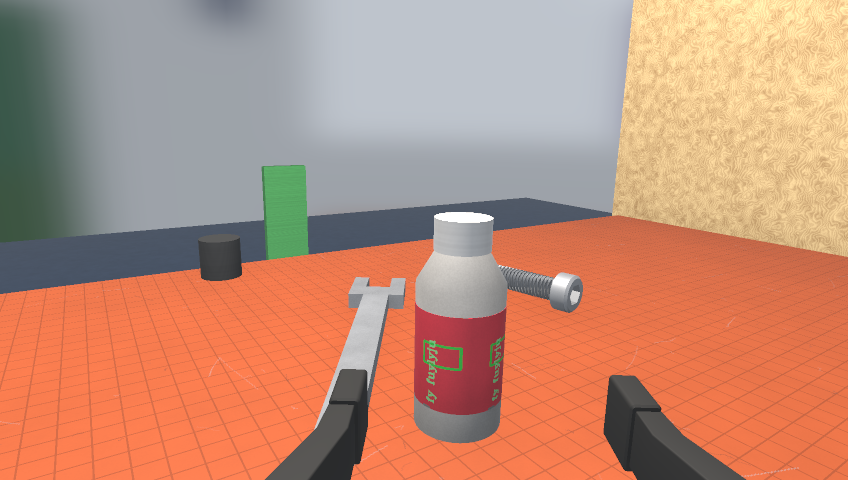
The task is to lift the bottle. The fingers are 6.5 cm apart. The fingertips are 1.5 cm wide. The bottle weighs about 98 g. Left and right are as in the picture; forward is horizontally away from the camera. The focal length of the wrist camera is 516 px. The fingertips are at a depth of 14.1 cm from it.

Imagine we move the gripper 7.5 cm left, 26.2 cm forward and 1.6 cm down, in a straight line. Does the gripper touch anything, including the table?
Yes

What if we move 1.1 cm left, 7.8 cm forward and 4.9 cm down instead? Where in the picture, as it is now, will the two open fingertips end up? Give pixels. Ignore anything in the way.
[361, 407] and [508, 411]
